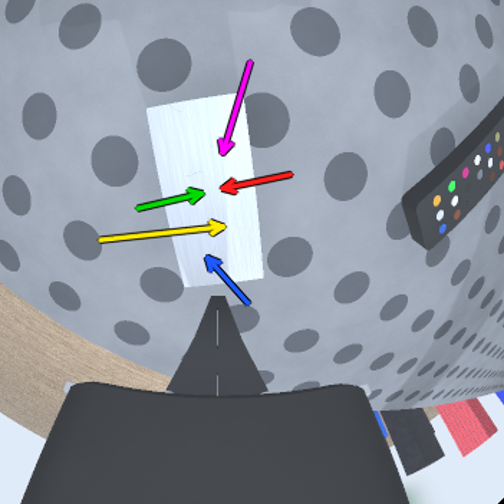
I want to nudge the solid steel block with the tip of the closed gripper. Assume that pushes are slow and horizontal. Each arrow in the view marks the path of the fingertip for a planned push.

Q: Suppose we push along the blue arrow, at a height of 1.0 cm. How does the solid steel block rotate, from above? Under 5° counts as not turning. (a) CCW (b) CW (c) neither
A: b
